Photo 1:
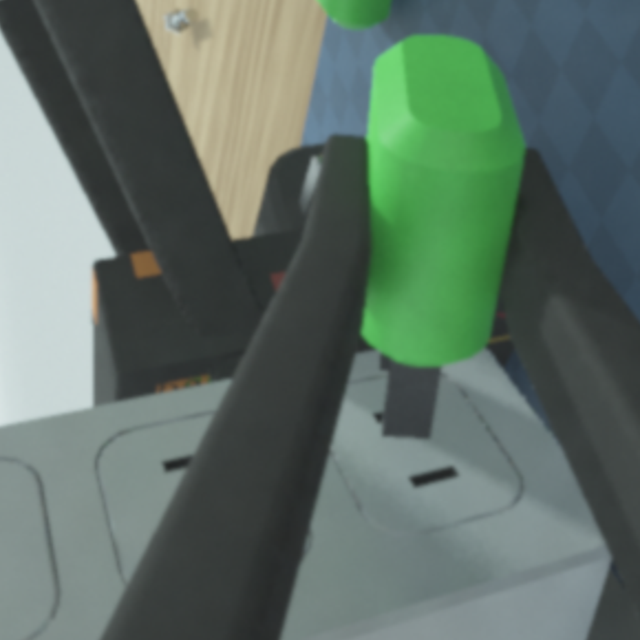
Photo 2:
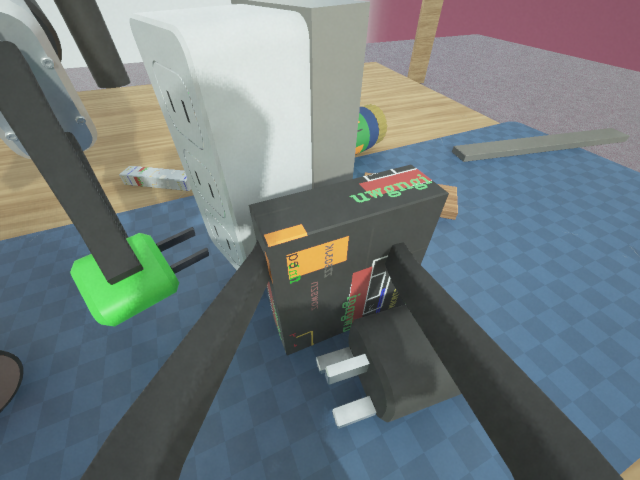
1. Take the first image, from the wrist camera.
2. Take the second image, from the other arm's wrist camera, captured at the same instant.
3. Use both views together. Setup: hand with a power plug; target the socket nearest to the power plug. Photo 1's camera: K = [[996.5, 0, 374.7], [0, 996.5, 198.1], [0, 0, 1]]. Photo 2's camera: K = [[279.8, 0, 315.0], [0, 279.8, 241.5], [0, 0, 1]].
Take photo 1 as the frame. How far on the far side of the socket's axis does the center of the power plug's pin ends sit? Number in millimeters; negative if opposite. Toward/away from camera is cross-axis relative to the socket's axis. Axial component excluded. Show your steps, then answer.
Photo 1: tip at [403, 401], socket at [414, 444]
Photo 2: tip at [201, 241], socket at [222, 237]
Let g be the gap along the axis, d the offset away from photo 1's camera, and s the offset to the right in photo 1
s ≈ -2.4 mm
In photo 1 it looks 5.2 mm out along the axis: 0.71 g + 0.7 d + 0.01 s = 5.2
In photo 2 it looks 9.0 mm out along the axis: 0.98 g - 0.06 d + 0.2 s = 9.0
Solving: g = 9.5 mm, d = -2.2 mm
Answer: -2.2

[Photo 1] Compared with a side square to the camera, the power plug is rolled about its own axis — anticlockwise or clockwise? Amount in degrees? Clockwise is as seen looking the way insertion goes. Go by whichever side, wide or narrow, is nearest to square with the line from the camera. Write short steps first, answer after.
Across its tip, its midline runs from [379, 400] to [426, 403]
Square to the camera, that would run from [380, 398] to [426, 405]
So it's rolled about 8° anticlockwise
Answer: anticlockwise, 8°

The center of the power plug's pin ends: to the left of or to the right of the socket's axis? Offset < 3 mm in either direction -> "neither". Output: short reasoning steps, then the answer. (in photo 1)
Tip at [403, 401], socket at [414, 444]
Gap along the axis ≈ 9.6 mm
Pushed straight in, it lands at [396, 453]
Its miss has a component of 17.1 px to the left
Scale that way ≈ 7.15 px/mm
Offset = 17.1 / 7.15 = 2.4 mm
Answer: neither

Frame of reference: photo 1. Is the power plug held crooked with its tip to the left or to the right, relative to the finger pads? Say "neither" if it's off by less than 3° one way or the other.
neither

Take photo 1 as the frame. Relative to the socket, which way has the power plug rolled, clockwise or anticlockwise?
clockwise
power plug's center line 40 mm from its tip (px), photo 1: [439, 138]
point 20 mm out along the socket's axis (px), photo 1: [431, 333]
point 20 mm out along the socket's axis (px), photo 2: [182, 257]
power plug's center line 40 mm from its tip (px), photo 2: [107, 287]
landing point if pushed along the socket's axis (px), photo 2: [219, 231]
